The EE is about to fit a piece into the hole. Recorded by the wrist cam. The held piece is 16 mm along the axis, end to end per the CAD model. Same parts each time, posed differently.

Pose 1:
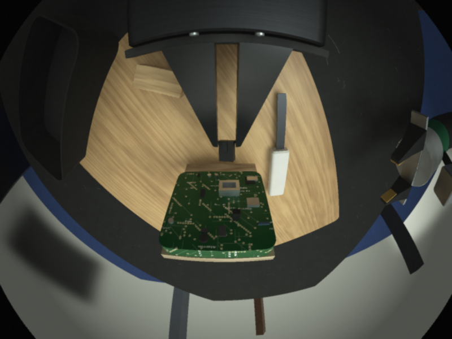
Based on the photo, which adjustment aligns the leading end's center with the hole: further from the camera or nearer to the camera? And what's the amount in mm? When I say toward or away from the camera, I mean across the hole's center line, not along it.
nearer, 1.4 mm

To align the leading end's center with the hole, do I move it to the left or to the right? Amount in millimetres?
right, 1.6 mm

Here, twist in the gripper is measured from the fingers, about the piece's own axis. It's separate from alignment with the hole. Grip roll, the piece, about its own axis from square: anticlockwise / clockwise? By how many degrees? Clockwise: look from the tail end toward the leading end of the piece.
clockwise, 19 deg

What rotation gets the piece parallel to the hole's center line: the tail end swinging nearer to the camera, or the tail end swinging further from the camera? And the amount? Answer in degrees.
nearer, 18 deg

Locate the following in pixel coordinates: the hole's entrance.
x=229, y=184

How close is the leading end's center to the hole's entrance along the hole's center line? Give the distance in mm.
25.0 mm

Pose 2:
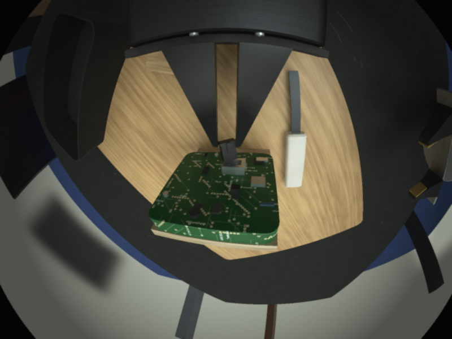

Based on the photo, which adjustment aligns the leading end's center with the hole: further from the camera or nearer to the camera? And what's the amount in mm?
nearer, 1.9 mm

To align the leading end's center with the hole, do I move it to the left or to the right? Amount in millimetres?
right, 3.4 mm

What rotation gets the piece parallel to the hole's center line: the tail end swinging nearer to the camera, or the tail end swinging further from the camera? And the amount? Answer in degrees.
nearer, 6 deg

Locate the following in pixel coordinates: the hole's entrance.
x=233, y=162

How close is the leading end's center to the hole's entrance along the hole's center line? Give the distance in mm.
1.8 mm

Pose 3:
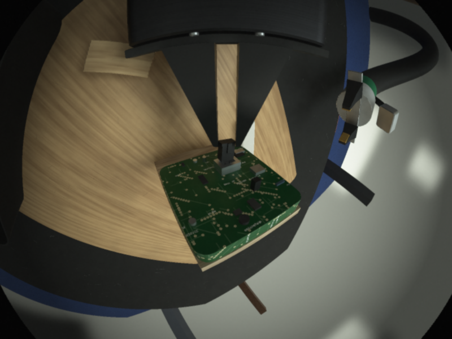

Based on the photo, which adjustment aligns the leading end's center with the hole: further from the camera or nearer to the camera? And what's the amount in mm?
nearer, 1.0 mm

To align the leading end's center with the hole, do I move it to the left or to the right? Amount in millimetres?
right, 1.5 mm

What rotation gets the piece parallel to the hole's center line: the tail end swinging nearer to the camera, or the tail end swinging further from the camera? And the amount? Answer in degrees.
nearer, 5 deg

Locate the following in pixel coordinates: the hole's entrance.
x=227, y=160

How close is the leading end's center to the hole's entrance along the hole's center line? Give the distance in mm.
1.0 mm

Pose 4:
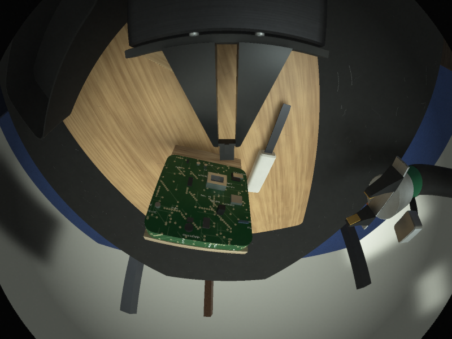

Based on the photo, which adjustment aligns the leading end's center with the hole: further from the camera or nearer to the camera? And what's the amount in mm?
nearer, 1.3 mm

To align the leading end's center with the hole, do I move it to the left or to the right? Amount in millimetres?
left, 1.5 mm

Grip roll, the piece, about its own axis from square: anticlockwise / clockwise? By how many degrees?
0 deg

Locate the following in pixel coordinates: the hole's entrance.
x=217, y=178

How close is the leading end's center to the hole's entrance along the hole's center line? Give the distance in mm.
25.7 mm

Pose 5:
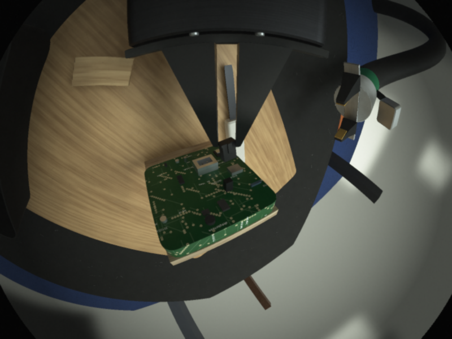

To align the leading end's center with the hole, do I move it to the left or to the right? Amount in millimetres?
left, 20.2 mm

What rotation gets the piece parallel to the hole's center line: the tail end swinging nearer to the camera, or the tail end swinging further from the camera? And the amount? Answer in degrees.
nearer, 1 deg

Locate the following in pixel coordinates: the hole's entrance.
x=204, y=161

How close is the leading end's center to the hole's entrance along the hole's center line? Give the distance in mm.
2.6 mm

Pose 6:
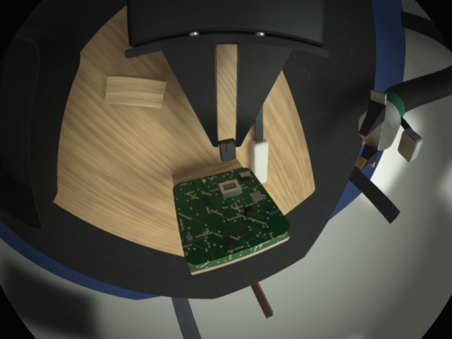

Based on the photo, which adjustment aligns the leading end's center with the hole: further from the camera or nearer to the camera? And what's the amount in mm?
nearer, 2.7 mm

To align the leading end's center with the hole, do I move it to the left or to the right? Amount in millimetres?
right, 0.8 mm

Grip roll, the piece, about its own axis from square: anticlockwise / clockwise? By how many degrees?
anticlockwise, 18 deg

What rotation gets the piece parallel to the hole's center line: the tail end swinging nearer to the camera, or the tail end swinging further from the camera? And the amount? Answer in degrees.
nearer, 6 deg

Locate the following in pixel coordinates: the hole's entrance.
x=229, y=186

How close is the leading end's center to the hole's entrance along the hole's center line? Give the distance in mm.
28.6 mm

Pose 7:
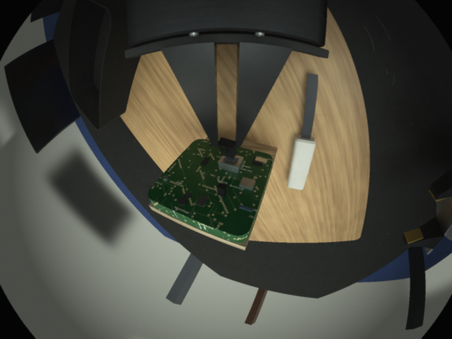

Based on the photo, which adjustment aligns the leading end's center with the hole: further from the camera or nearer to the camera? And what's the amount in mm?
nearer, 2.1 mm

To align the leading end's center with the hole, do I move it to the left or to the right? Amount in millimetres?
right, 1.5 mm

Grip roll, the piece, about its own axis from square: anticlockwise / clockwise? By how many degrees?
clockwise, 26 deg

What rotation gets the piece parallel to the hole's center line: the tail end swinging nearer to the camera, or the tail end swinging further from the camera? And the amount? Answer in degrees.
further, 17 deg

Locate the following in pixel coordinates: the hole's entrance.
x=231, y=159

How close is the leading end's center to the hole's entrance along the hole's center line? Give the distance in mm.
4.0 mm

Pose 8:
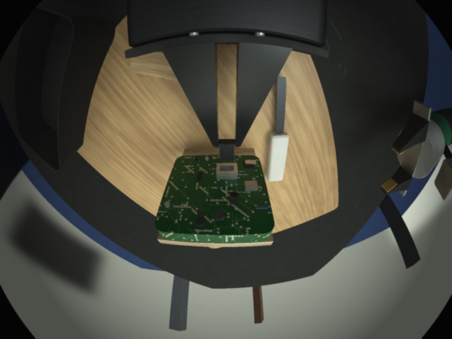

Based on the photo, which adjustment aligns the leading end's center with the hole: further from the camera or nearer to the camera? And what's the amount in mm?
0.0 mm

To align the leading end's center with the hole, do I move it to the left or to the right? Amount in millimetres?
0.0 mm

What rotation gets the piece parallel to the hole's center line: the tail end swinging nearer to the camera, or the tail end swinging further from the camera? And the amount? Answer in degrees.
0 deg

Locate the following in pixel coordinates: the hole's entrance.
x=226, y=167

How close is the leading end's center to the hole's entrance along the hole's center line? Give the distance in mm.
10.8 mm
